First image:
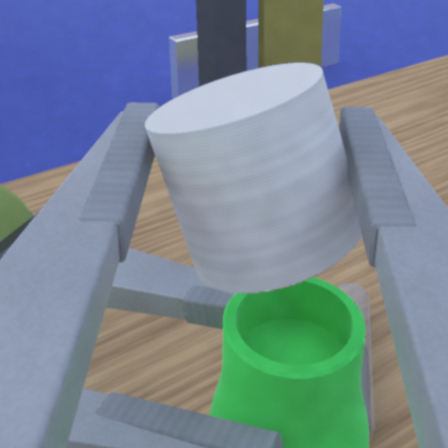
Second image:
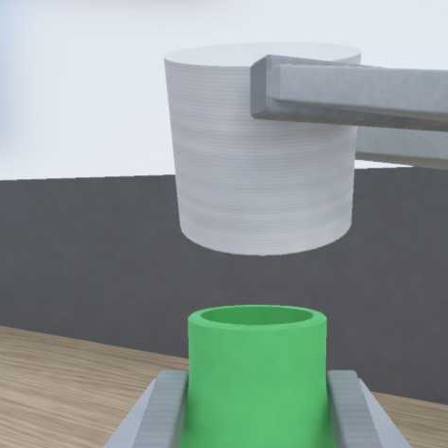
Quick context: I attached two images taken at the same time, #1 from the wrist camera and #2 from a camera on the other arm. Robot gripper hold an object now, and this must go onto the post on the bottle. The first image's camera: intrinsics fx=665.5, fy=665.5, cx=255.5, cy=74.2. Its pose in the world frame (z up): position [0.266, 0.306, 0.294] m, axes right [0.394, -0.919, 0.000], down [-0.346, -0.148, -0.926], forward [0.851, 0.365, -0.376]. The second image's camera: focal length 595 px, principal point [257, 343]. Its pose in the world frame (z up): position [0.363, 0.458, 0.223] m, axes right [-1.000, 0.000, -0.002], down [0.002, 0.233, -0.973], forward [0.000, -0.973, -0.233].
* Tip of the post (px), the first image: [293, 319]
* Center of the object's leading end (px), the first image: [279, 241]
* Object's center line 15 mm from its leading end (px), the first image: [256, 168]
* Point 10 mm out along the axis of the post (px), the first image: [296, 277]
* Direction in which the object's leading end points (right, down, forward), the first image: [0.29, 0.93, 0.22]
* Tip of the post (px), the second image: [257, 314]
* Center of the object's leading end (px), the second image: [265, 221]
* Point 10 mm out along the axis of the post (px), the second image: [257, 264]
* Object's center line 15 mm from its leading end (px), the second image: [264, 140]
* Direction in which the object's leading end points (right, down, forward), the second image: [0.03, 0.85, 0.53]
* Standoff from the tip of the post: 18.4 mm
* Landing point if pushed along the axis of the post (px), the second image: [265, 317]
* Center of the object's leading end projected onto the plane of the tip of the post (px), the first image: [276, 319]

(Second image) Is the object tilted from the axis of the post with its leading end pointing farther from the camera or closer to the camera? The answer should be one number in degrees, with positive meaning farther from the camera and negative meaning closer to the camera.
20

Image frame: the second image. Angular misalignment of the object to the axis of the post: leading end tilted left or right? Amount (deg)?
1° right

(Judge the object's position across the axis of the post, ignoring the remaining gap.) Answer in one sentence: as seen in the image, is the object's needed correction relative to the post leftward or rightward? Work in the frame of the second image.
Its needed correction is leftward.

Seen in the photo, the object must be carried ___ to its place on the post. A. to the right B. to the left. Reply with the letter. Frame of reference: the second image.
B

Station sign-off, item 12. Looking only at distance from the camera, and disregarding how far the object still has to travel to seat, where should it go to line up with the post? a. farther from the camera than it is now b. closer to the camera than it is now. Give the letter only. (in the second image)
a

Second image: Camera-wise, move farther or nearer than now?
Farther

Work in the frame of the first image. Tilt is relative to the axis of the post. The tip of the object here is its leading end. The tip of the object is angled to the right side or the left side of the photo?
It is angled to the right side.
